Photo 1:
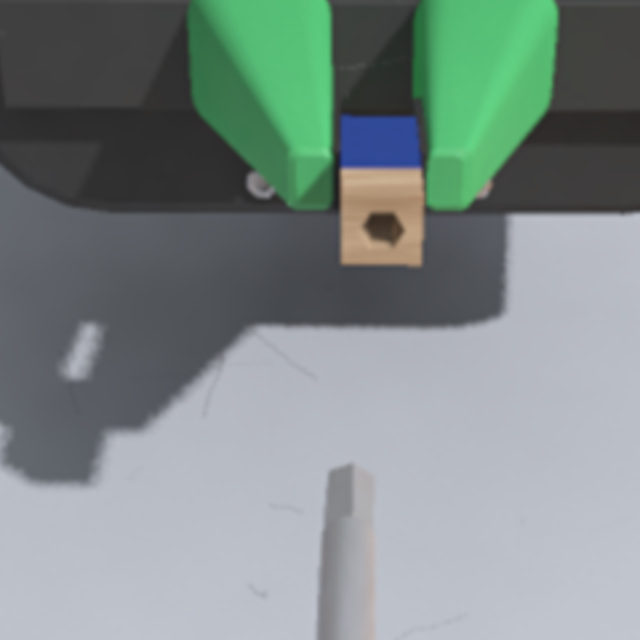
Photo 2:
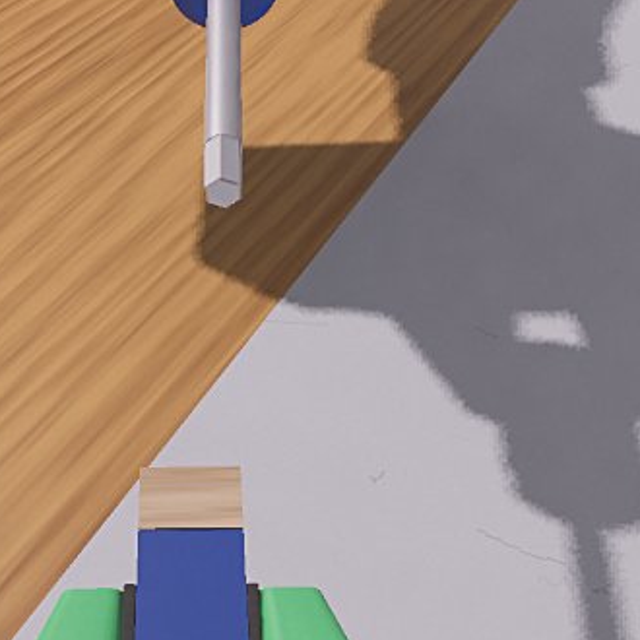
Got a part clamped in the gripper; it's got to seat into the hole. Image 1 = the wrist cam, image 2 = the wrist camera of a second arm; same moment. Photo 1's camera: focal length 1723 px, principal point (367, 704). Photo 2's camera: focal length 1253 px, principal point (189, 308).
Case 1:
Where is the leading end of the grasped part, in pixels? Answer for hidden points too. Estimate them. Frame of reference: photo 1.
(349, 482)

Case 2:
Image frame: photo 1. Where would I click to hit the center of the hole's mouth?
(382, 230)

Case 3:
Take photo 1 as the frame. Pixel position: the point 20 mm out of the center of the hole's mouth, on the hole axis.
(386, 309)

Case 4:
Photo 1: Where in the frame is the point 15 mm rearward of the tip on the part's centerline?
(347, 569)

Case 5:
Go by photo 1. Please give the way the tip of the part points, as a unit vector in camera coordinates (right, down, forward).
[0.01, -0.65, 0.76]

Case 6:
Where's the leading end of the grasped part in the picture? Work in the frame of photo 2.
(222, 194)

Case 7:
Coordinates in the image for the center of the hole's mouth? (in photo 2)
(190, 495)

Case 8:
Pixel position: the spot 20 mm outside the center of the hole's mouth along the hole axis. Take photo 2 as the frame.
(189, 355)

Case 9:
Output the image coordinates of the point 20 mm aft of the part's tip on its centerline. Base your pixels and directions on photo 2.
(223, 107)

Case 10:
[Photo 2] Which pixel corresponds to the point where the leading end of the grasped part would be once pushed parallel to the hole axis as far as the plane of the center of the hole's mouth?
(236, 508)

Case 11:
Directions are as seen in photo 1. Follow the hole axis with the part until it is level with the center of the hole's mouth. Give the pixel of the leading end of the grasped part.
(344, 245)

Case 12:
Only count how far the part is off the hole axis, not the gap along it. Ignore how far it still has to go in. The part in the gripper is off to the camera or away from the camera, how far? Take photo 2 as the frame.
Away from the camera, 2 mm.

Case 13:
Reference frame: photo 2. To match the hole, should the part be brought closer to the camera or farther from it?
Closer

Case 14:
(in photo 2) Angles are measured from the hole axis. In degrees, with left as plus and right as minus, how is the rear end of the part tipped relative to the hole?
-2°

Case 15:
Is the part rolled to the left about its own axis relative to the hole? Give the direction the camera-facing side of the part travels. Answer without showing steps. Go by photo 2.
no

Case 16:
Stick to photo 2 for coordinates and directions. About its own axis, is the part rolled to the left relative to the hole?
no

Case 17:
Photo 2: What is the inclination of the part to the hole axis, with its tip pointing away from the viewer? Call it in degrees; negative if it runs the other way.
1

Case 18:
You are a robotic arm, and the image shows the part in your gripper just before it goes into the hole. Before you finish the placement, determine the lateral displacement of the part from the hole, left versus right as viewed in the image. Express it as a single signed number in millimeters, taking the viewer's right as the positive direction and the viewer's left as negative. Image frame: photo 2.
+5 mm

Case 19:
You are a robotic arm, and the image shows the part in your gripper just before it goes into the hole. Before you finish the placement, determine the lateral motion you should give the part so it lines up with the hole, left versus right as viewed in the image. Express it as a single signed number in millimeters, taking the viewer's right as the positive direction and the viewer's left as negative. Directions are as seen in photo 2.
-5 mm
